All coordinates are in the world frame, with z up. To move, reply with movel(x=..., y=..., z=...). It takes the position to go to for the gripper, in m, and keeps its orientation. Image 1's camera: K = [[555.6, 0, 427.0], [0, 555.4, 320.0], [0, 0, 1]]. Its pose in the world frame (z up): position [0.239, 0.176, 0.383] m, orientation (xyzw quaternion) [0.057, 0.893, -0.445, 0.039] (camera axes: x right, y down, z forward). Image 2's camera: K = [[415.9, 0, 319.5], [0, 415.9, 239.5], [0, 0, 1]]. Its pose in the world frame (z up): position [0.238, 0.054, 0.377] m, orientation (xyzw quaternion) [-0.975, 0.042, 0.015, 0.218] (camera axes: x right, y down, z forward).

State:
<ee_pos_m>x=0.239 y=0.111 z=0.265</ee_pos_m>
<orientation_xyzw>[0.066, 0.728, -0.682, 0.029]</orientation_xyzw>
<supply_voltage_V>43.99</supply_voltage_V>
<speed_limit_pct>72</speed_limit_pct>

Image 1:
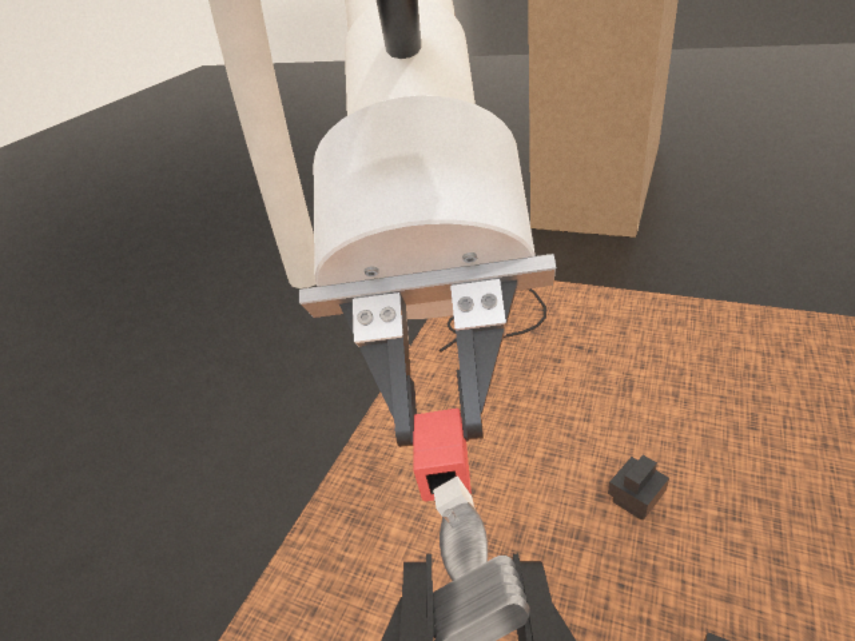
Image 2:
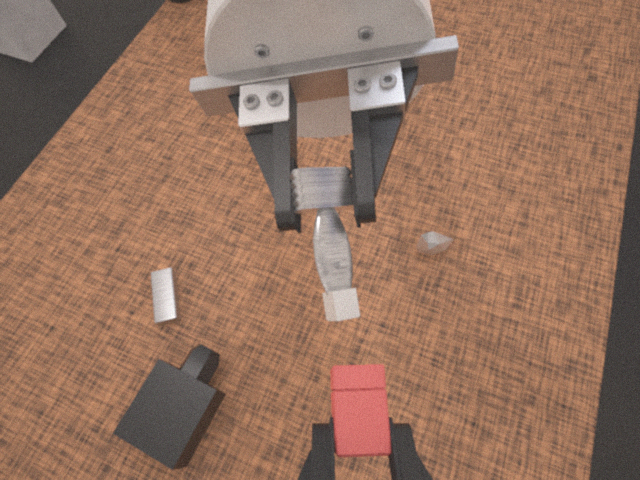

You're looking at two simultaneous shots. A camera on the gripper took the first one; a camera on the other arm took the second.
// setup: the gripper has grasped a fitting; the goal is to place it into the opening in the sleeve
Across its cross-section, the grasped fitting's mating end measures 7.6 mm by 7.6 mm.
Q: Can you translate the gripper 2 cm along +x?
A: movel(x=0.259, y=0.111, z=0.265)
